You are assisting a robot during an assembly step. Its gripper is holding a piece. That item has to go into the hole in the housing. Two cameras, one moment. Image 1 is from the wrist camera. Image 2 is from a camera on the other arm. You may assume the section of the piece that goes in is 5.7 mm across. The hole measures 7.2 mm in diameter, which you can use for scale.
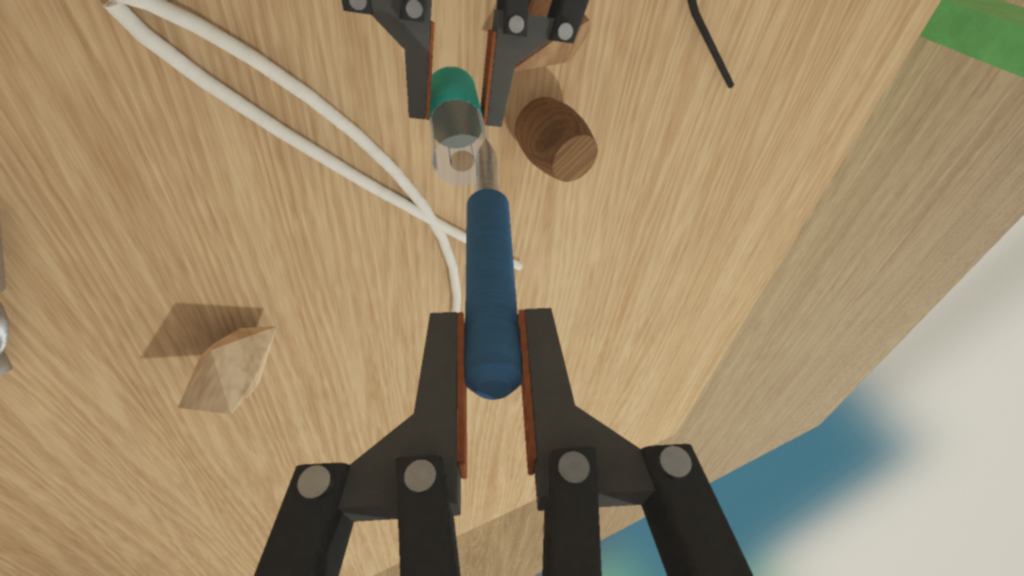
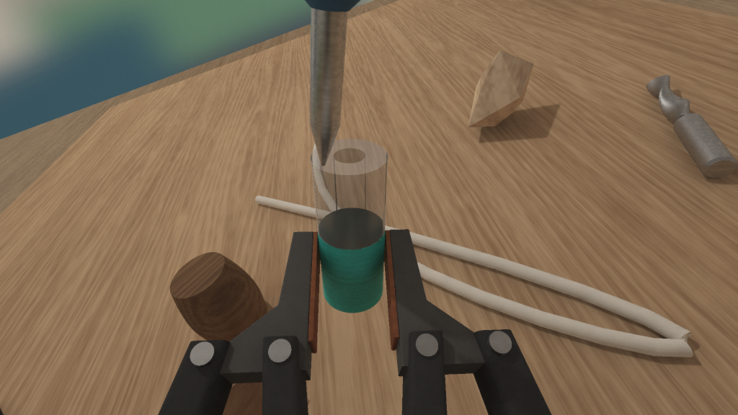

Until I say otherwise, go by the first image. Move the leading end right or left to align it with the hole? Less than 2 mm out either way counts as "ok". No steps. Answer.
Left
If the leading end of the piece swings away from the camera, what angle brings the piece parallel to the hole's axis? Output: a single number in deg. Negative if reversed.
-1
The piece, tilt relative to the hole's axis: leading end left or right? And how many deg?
6° right
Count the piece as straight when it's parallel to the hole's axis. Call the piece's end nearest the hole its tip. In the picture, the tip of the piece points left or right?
right
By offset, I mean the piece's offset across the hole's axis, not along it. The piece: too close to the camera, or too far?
Too close
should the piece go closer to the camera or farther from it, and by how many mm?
farther from the camera, 7.2 mm
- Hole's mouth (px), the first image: x=462, y=161
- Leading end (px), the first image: x=485, y=139
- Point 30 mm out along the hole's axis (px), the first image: x=472, y=228
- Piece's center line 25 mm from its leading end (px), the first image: x=487, y=194
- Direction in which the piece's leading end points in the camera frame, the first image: [-0.05, -0.73, 0.68]
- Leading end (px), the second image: x=323, y=164
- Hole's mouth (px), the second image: x=349, y=155
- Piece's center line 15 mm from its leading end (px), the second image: x=326, y=88
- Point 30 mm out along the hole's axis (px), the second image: x=345, y=2
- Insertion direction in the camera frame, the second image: [0.00, 0.81, 0.58]
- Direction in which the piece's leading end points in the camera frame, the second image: [-0.11, 0.82, 0.57]
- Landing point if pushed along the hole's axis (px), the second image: x=324, y=177
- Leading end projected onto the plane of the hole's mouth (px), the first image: x=484, y=134
